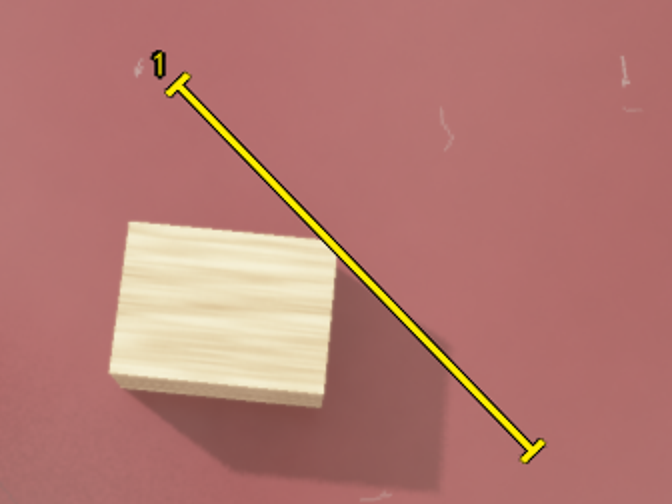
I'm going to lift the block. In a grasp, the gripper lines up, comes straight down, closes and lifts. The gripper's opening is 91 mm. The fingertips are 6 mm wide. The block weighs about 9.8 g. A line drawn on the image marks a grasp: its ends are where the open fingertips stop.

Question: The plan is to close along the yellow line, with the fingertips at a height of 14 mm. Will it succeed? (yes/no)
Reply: no
